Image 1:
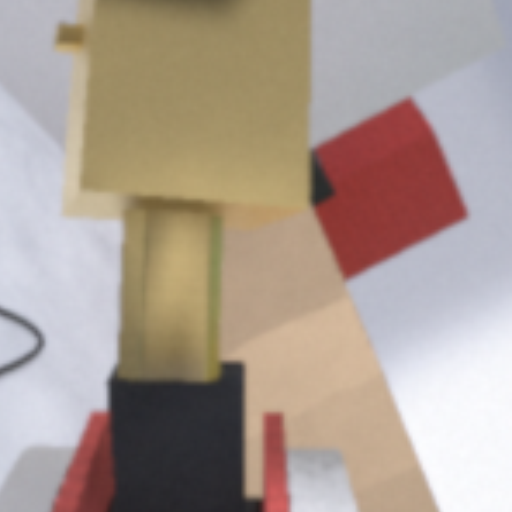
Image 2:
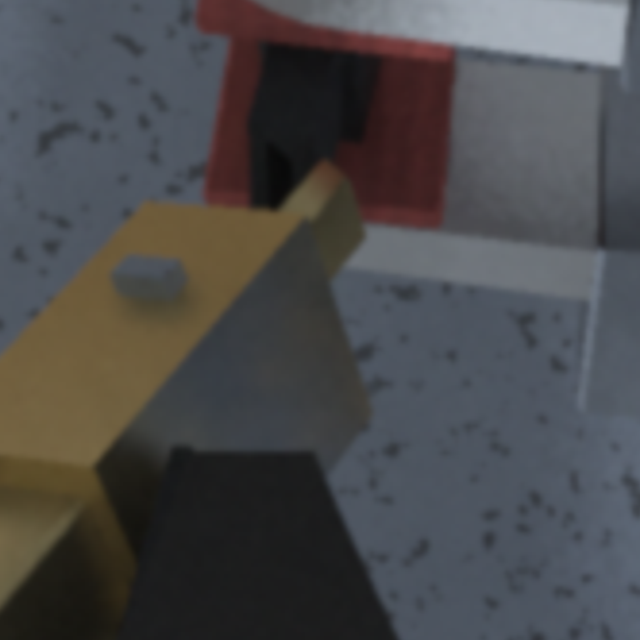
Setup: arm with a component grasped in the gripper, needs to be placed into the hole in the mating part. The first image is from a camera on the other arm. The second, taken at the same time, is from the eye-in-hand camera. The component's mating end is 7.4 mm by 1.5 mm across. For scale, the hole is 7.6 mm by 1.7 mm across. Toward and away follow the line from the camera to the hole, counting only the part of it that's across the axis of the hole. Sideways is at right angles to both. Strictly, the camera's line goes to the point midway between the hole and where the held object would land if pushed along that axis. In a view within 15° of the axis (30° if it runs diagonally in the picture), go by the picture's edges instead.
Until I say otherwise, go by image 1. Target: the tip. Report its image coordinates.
[170, 379]

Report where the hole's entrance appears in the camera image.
[177, 367]

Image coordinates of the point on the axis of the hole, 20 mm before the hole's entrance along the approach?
[171, 99]

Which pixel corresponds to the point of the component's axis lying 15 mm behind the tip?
[178, 168]

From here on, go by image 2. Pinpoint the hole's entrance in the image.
[280, 188]

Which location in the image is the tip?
[348, 206]

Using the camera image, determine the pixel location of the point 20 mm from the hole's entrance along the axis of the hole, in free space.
[226, 401]

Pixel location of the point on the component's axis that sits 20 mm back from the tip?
[197, 388]

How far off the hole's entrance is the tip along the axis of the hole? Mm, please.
1 mm

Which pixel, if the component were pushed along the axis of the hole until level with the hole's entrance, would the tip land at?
[350, 198]

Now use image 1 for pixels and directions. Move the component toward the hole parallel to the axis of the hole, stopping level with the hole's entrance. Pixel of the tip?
[171, 390]

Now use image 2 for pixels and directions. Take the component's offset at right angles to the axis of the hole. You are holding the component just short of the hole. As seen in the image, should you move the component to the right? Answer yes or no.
No

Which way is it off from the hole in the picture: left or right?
Right

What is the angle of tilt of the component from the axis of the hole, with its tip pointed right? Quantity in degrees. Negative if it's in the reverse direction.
19

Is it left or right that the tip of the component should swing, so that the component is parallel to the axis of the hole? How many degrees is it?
19 degrees left

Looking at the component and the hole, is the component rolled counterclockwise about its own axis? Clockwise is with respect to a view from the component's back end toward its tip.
Yes

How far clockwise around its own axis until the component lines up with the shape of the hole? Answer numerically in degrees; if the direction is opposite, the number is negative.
19
